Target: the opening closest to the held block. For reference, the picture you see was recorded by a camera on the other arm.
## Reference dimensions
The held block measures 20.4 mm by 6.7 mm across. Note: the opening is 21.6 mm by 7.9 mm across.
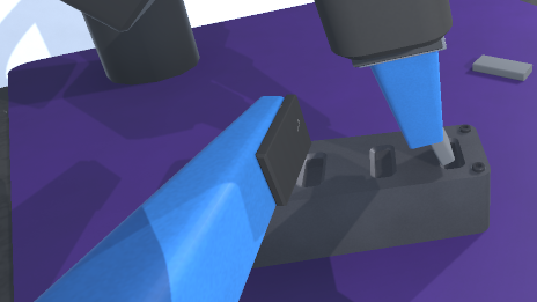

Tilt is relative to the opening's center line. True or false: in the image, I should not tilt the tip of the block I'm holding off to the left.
False

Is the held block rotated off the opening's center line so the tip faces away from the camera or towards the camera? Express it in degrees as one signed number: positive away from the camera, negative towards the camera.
4.0

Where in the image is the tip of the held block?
(444, 150)

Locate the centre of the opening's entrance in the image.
(449, 152)

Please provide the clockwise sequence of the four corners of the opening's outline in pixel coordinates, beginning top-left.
(438, 140), (454, 139), (461, 165), (444, 167)

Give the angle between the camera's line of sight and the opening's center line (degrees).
54.6°

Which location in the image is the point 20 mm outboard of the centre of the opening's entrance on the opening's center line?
(448, 116)

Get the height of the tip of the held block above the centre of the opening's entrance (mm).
3.5 mm

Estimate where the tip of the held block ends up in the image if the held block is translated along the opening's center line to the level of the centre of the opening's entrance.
(445, 156)
